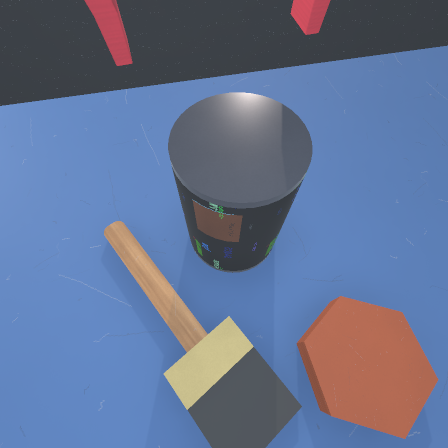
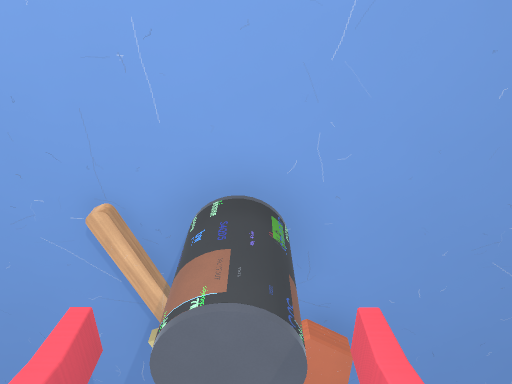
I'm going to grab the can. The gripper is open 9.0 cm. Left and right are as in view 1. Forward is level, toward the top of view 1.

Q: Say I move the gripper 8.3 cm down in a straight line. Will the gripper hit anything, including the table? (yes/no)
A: no
